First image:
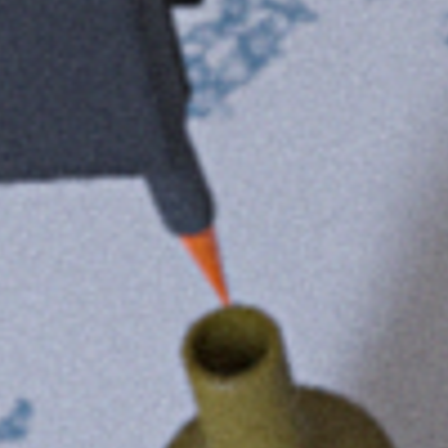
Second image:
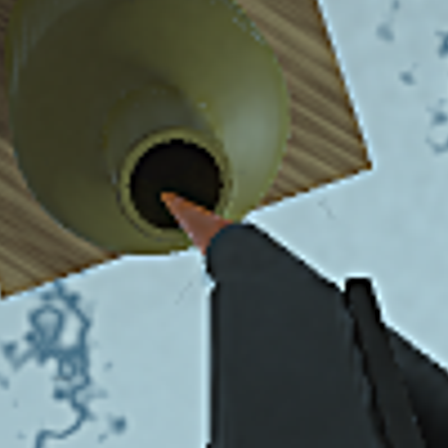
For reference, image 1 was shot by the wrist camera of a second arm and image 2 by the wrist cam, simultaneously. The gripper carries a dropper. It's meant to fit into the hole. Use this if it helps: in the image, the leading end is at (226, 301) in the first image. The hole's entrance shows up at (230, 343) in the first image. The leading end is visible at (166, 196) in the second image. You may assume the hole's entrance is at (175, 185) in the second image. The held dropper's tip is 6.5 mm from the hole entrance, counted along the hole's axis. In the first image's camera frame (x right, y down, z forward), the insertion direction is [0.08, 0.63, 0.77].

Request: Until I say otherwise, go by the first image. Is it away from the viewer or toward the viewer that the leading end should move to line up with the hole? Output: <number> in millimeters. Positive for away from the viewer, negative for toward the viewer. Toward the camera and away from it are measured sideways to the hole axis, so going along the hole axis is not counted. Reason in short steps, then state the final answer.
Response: The first image: leading end at (226, 301), hole at (230, 343)
The second image: leading end at (166, 196), hole at (175, 185)
Let g be the gap along the axis, d the offset away from the first image's camera, and s the offset to the right in the first image
s ≈ 0.9 mm
In the first image it looks 5.0 mm out along the axis: 0.6 g + 0.8 d = 5.0
In the second image it looks -1.3 mm across the axis (right is positive): -1.0 d + 0.07 s = -1.3
Solving: g = 6.5 mm, d = 1.4 mm
Final answer: -1.4

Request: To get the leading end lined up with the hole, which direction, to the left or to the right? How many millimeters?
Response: left, 0.9 mm

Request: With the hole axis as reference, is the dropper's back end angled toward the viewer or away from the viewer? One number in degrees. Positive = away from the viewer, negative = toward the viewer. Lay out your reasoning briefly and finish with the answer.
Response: If it were straight, the dropper would be seen about 38° from end-on
It's seen about 27° from end-on
Its back end leans 38 - 27 = 11° toward the viewer, so its leading end points away from the viewer
Final answer: -11

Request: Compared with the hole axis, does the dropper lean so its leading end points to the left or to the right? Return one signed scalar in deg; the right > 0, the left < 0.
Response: 3
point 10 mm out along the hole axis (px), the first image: (216, 295)
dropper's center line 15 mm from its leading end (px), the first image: (203, 246)
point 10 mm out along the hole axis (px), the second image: (185, 209)
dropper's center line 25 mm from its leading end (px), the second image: (242, 259)
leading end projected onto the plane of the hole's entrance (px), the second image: (161, 182)
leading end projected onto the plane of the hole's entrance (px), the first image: (235, 333)

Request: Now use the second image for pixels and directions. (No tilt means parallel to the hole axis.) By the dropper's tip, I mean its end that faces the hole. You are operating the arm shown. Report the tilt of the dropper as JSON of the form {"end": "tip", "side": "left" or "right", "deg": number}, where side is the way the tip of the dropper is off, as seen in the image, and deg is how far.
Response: {"end": "tip", "side": "left", "deg": 11}
